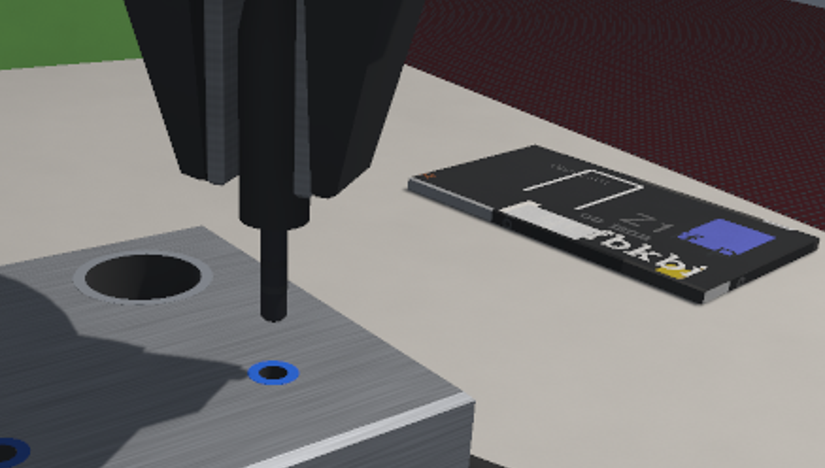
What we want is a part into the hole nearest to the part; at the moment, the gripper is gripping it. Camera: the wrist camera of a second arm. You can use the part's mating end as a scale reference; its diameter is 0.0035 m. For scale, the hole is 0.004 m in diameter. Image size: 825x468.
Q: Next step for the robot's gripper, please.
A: It's lined up and straight, so slide it straight in.

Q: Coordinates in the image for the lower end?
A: [273, 318]

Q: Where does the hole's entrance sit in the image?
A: [273, 372]

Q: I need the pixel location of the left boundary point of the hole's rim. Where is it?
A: [258, 372]

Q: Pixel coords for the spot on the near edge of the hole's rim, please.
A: [273, 379]

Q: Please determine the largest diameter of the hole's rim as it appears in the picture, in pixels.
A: 29 px

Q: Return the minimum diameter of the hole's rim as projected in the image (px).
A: 14 px

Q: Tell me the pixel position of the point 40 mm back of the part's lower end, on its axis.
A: [276, 5]

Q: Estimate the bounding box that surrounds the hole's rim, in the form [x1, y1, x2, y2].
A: [258, 366, 288, 379]

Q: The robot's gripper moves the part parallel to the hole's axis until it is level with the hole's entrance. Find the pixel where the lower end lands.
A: [273, 373]

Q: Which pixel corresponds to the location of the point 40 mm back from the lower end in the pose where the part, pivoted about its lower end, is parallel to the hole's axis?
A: [276, 5]
